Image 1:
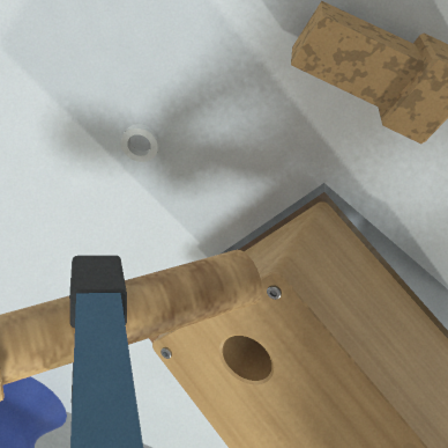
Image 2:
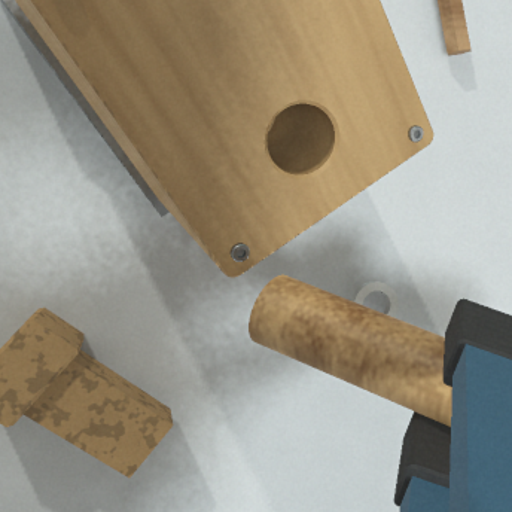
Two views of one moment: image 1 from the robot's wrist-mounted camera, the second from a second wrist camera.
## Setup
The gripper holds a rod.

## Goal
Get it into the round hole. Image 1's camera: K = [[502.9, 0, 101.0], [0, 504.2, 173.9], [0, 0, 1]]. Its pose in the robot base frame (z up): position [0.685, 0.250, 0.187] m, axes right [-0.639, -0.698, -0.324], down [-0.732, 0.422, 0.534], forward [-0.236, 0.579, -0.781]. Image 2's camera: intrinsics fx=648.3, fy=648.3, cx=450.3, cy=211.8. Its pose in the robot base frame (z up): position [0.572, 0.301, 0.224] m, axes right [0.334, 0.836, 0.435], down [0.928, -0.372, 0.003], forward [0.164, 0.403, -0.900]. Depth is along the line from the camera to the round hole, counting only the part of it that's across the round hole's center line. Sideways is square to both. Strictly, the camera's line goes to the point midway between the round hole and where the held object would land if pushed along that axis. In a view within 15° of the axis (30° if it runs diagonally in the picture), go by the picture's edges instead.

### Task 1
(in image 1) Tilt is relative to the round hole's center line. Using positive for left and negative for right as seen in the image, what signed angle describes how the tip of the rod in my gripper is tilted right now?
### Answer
-30°
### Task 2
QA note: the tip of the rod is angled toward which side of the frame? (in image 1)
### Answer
Right
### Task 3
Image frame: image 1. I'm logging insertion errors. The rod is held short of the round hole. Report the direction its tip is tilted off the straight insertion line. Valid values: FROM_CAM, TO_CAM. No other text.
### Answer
TO_CAM
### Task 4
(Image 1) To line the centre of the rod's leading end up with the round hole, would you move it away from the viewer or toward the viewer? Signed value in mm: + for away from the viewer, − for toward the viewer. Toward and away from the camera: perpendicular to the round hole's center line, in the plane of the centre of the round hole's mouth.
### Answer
34.9
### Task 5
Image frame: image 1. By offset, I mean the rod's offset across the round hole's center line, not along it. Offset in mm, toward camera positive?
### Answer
34.9 mm
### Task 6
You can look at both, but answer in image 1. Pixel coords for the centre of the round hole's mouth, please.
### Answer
(245, 359)
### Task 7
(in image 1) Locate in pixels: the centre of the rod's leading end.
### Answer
(243, 277)
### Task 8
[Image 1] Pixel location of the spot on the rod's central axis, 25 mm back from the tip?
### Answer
(167, 299)
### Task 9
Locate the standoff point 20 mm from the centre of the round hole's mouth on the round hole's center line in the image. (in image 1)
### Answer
(222, 397)
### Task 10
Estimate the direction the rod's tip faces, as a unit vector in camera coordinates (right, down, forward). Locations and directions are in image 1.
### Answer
[0.93, -0.18, 0.33]
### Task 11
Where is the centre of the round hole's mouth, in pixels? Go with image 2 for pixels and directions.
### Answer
(303, 140)
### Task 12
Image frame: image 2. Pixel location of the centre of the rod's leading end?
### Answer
(271, 308)
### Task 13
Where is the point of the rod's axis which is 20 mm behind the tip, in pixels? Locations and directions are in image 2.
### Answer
(348, 340)
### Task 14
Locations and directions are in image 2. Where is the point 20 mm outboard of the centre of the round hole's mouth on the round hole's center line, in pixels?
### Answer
(342, 159)
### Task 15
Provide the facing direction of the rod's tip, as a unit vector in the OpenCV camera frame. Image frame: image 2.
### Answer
[-0.91, -0.30, 0.28]
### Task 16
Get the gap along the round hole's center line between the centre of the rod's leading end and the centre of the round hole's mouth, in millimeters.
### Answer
11.2
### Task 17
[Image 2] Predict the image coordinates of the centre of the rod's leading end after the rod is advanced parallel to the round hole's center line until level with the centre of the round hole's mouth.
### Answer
(254, 290)
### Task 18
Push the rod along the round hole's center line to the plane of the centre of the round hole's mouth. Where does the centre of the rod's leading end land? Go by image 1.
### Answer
(256, 260)
